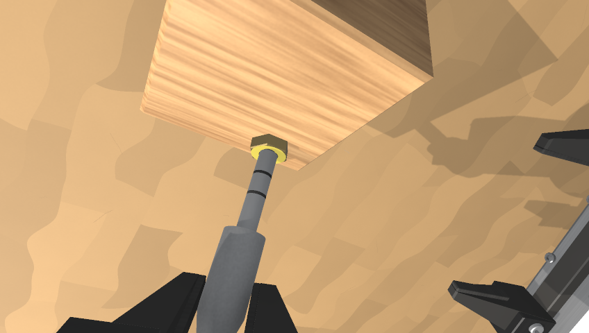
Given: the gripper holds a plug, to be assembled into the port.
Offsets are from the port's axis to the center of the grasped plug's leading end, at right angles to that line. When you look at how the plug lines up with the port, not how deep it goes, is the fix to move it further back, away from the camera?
Yes

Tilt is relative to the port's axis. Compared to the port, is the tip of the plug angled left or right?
Right.
